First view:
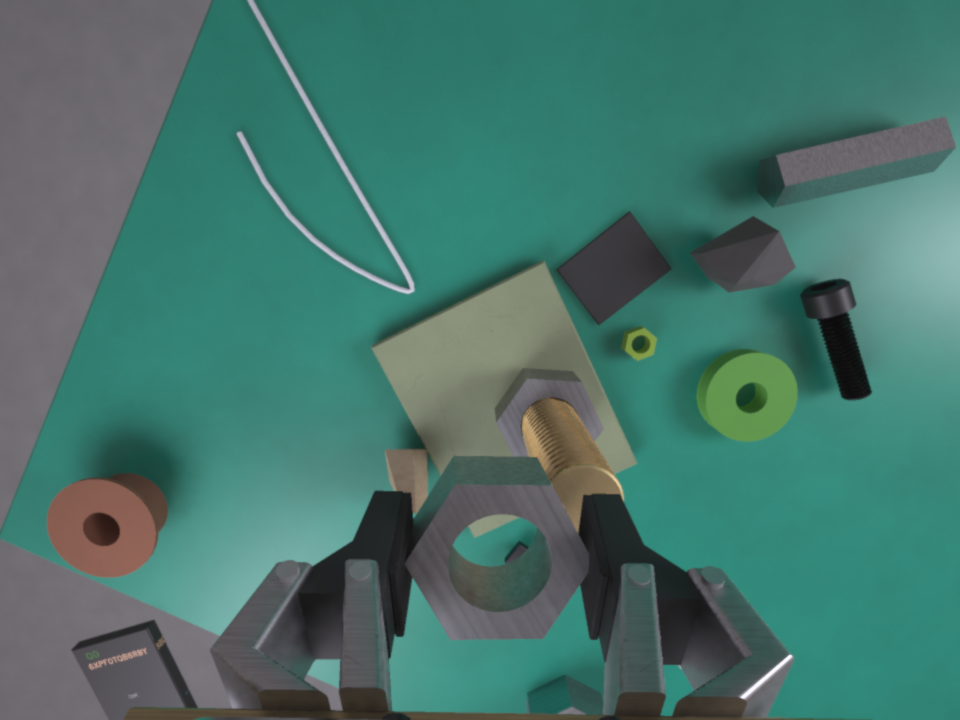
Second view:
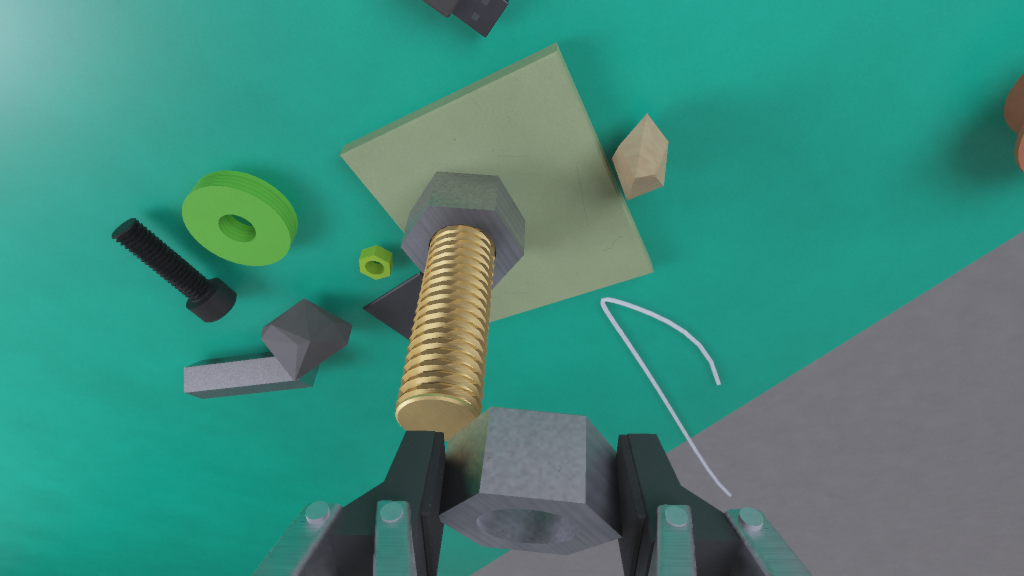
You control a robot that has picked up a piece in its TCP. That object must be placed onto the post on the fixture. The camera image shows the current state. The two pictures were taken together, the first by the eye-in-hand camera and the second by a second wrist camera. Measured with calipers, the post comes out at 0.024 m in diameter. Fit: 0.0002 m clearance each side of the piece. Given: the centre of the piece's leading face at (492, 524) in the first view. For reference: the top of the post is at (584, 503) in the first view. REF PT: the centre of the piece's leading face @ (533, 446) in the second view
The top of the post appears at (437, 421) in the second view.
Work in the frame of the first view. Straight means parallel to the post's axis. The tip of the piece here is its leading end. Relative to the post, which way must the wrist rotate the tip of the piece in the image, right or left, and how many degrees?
Right, 4 degrees

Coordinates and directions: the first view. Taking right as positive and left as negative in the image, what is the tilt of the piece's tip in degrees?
-4°

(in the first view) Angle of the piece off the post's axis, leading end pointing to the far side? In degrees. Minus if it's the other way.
2

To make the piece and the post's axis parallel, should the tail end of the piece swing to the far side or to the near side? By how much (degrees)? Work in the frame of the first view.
2° to the far side

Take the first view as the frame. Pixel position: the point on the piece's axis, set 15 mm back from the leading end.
(498, 552)

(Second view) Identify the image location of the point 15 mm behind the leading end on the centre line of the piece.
(529, 504)

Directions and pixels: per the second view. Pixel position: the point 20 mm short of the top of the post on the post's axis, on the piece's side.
(427, 492)

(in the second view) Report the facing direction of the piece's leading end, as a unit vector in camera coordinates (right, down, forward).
[0.09, -0.76, 0.64]

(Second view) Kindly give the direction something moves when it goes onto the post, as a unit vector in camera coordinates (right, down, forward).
[0.03, -0.73, 0.68]

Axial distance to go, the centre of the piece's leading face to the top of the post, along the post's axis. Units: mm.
8 mm

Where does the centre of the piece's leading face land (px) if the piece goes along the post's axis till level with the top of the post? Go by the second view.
(533, 419)

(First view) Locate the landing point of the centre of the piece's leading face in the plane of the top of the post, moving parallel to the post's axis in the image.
(491, 510)
